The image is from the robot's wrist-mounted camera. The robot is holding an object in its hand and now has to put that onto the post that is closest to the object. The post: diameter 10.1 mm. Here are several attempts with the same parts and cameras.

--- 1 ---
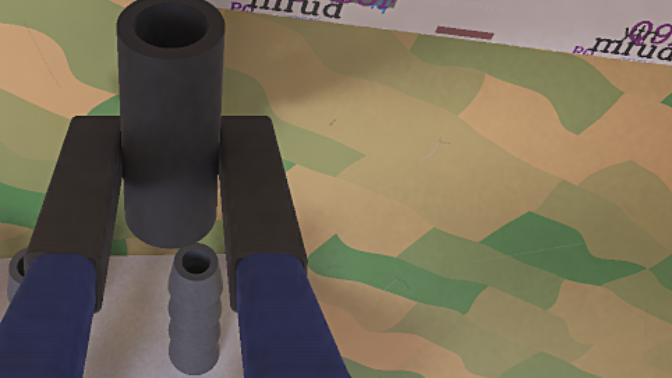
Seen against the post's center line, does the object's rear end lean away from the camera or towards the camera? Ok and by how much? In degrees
3° away
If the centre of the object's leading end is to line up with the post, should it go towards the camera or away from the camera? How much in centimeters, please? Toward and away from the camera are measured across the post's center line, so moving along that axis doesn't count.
0.13 cm away
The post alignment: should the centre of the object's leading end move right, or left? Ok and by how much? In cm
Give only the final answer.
0.44 cm right
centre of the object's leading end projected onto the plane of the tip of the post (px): (171, 267)

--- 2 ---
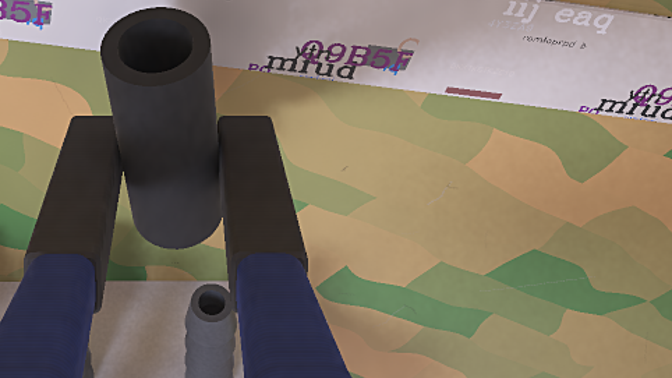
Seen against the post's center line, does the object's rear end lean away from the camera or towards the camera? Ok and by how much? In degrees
1° towards
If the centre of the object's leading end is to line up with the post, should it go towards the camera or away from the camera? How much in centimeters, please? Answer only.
0.04 cm towards
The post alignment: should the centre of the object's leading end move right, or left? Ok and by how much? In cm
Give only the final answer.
0.62 cm right
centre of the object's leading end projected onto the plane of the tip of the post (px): (178, 300)

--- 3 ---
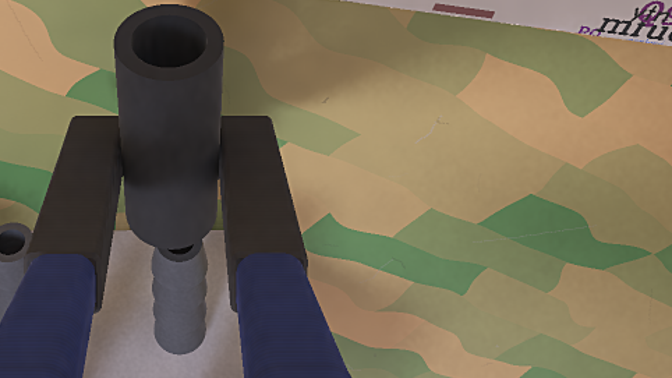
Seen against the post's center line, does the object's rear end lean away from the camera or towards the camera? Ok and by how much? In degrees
0°
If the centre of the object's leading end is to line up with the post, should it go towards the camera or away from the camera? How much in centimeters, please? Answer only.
0.07 cm towards
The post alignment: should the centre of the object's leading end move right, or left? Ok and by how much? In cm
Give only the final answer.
0.13 cm right
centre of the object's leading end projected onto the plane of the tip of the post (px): (171, 238)

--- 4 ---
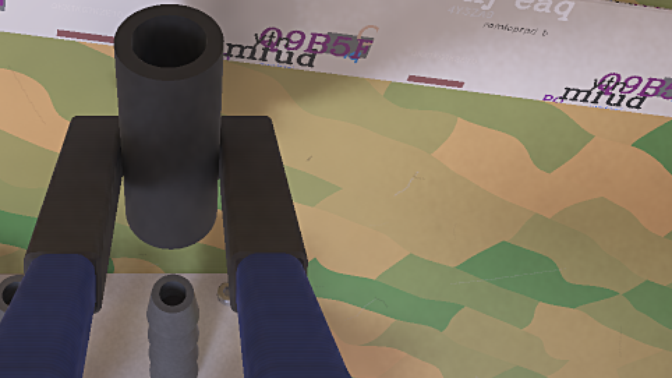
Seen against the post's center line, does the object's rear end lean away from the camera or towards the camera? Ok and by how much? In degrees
0°
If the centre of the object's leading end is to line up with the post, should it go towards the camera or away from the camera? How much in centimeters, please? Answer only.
0.00 cm
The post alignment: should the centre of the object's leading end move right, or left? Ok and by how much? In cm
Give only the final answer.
0.00 cm
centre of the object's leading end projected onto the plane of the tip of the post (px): (172, 293)

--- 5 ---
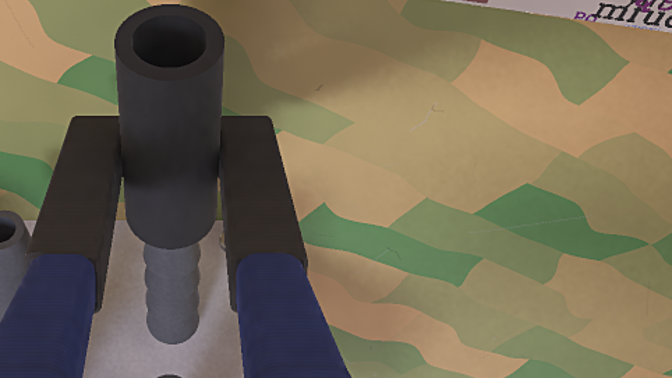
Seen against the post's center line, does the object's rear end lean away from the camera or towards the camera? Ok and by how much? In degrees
0°
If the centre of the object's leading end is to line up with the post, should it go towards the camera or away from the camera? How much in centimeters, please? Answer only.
0.01 cm towards
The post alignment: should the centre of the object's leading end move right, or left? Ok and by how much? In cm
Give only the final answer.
0.00 cm
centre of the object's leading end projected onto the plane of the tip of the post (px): (171, 228)

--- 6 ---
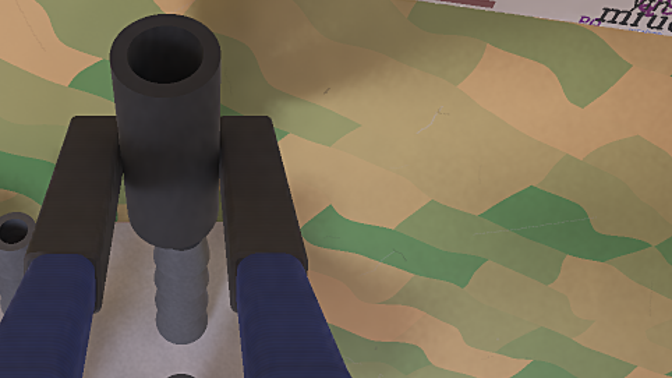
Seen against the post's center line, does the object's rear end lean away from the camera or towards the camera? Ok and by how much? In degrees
4° towards
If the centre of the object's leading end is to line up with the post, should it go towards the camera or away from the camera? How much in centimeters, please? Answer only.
0.02 cm away
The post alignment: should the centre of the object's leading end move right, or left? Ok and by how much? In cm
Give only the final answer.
0.14 cm right
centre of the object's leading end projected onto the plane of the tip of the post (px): (173, 231)

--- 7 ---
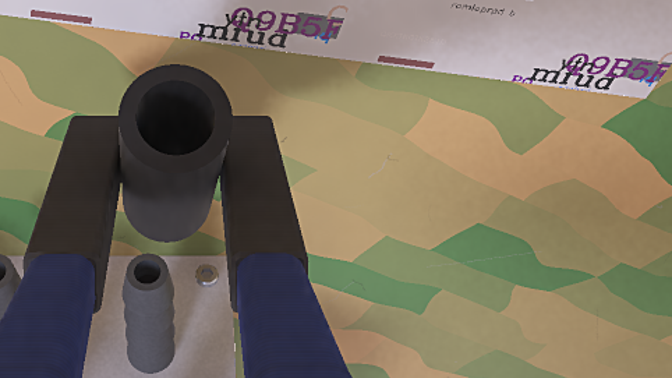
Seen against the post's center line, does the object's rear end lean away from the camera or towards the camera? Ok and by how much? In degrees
21° towards
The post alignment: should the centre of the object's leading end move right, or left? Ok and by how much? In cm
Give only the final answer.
0.40 cm left
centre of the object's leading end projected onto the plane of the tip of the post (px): (168, 270)
